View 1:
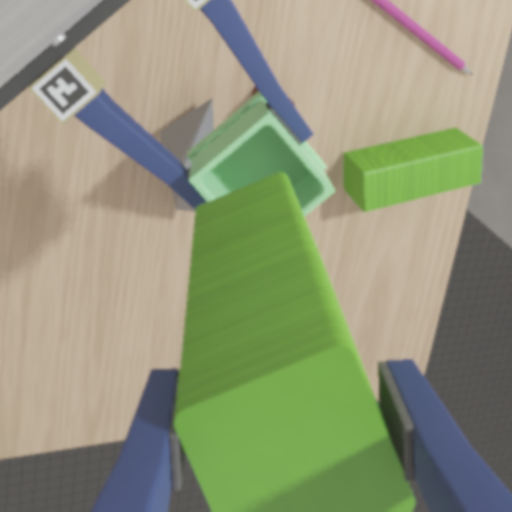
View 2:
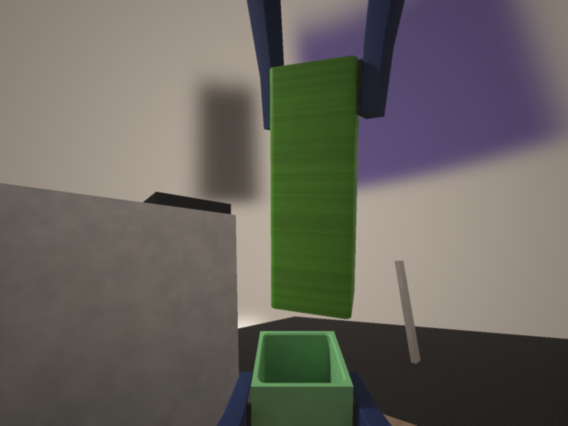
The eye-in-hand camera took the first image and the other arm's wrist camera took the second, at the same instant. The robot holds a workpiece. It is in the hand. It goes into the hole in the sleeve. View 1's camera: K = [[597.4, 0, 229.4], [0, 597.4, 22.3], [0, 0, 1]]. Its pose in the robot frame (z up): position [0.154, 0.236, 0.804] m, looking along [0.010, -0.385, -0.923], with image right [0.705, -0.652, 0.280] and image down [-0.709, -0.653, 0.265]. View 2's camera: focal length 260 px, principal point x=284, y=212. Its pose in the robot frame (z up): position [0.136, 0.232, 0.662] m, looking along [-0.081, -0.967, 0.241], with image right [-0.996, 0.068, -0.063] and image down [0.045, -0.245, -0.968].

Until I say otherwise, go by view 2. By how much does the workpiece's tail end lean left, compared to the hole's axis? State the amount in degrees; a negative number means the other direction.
0
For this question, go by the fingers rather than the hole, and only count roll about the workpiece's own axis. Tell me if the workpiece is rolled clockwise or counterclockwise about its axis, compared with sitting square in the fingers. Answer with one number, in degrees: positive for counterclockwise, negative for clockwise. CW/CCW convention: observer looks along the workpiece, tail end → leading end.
20
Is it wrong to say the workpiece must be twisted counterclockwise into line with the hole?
No
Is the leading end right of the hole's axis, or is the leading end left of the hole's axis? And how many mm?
6.8 mm right
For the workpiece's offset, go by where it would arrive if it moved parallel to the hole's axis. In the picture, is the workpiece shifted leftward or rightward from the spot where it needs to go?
It's shifted rightward.
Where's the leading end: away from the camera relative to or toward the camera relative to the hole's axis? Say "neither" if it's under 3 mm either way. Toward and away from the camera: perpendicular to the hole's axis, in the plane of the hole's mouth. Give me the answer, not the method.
away
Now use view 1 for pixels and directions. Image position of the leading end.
x=257, y=233
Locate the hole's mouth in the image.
x=262, y=185
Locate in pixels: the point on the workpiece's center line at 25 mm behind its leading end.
x=264, y=272
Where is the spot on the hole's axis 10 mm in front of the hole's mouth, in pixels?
x=264, y=195
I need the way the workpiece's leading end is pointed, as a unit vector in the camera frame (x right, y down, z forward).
[-0.02, -0.06, 1.00]
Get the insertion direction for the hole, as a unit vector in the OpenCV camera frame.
[-0.02, -0.06, 1.00]
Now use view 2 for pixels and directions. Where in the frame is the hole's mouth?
x=299, y=354
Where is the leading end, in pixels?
x=315, y=297
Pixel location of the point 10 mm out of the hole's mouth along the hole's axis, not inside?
x=299, y=331
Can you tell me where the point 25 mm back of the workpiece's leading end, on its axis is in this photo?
x=316, y=239
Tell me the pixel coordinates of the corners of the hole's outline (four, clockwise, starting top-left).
x=264, y=333, x=329, y=333, x=345, y=381, x=258, y=381
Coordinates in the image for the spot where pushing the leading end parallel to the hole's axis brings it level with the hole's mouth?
x=315, y=349
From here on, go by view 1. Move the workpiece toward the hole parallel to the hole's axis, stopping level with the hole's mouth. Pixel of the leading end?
x=253, y=206
